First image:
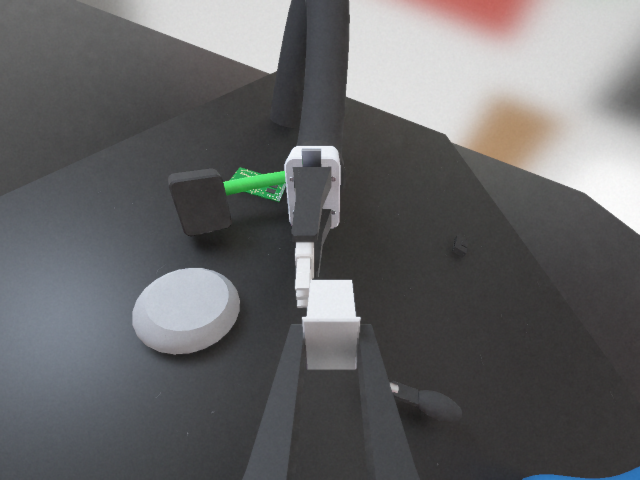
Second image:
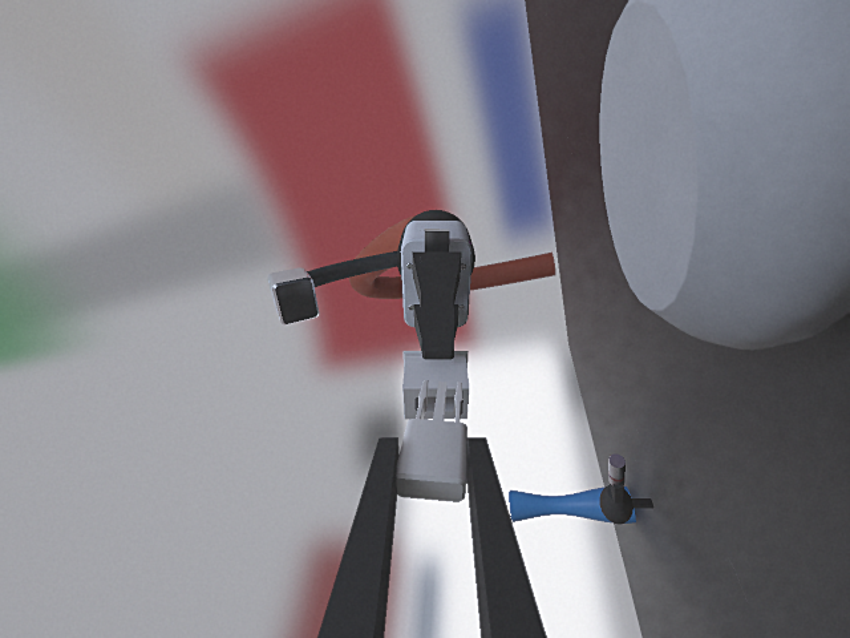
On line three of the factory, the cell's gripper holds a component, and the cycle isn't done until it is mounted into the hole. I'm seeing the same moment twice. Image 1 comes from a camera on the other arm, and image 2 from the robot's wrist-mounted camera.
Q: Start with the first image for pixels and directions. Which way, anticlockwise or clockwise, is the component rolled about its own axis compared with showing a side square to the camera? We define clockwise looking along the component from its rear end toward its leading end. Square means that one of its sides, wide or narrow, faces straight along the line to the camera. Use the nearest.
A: Clockwise
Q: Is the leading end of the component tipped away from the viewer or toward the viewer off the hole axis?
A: Away
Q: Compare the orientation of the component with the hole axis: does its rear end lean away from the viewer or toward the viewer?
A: Toward
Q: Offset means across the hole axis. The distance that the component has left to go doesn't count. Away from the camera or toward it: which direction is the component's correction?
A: Toward the camera.
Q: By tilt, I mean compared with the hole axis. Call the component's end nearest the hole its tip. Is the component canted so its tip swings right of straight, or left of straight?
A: Right
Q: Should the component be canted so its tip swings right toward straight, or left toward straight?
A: Left
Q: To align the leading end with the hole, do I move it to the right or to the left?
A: Right
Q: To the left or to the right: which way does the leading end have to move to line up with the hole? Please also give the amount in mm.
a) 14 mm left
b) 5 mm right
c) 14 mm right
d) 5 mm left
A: c
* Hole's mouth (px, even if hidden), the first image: (331, 302)
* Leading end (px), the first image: (303, 298)
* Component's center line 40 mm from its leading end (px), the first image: (305, 249)
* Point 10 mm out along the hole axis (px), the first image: (331, 288)
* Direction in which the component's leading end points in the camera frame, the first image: [0.05, 0.60, -0.80]
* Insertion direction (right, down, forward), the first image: [0.00, 0.51, -0.86]
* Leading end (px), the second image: (442, 388)
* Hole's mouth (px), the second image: (435, 404)
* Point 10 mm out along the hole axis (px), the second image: (436, 421)
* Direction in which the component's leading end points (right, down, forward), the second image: [0.09, -0.46, 0.88]
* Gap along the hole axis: 6 mm
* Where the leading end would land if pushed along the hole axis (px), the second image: (442, 379)
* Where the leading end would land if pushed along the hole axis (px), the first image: (302, 306)
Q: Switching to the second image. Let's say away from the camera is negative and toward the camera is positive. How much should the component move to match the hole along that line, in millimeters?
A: -15 mm
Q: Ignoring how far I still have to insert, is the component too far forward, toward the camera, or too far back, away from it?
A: It's too far forward.
